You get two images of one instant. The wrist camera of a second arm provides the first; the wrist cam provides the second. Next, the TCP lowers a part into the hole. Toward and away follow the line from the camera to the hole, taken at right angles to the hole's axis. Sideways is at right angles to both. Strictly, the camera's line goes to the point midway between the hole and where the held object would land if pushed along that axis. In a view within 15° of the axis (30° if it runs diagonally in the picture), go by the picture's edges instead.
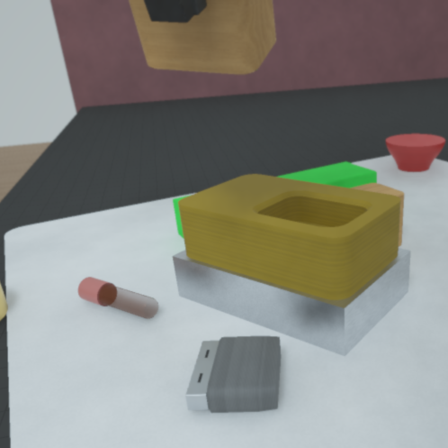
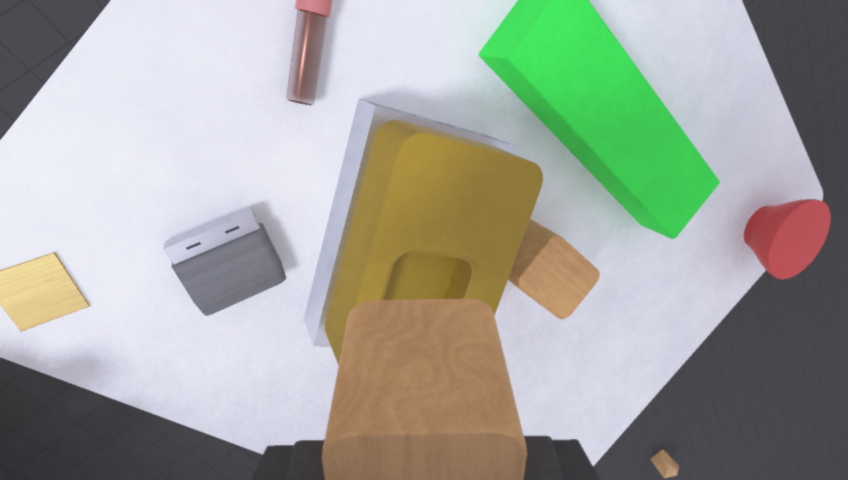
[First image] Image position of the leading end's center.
[213, 52]
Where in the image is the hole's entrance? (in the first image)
[311, 207]
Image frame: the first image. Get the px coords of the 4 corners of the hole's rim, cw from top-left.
[250, 210], [293, 190], [373, 203], [334, 227]
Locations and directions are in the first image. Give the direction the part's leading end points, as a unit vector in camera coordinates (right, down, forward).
[0.06, 0.67, 0.74]
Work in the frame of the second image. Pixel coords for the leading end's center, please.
[421, 376]
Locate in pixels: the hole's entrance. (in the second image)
[424, 311]
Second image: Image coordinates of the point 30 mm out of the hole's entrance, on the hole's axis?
[462, 361]
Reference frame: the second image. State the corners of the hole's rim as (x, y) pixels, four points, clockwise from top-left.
[400, 251], [479, 263], [444, 363], [367, 360]
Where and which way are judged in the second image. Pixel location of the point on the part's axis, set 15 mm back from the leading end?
[423, 436]
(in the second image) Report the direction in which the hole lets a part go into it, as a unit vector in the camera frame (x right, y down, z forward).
[-0.38, -0.36, 0.85]
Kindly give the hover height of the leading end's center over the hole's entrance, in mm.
61.1
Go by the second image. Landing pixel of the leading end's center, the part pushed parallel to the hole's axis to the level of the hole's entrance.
[347, 257]
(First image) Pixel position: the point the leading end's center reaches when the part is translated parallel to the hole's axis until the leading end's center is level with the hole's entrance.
[232, 224]
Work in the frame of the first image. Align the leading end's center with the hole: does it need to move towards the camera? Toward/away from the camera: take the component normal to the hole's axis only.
no
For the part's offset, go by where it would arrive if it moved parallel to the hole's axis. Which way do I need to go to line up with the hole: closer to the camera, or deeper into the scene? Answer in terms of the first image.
Deeper into the scene.
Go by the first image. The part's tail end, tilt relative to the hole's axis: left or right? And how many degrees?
3 degrees left
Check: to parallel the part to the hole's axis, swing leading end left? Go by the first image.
yes
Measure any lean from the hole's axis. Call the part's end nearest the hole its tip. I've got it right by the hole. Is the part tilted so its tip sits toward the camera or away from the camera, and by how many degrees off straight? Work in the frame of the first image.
Tip away from the camera, 21°
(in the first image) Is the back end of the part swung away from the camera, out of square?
No
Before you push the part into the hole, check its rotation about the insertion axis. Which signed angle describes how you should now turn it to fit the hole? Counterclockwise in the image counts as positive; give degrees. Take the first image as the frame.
-19°
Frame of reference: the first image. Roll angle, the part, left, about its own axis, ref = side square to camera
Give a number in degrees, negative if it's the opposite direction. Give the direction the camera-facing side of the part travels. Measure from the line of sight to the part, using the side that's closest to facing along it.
+26
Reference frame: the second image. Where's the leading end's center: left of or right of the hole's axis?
left
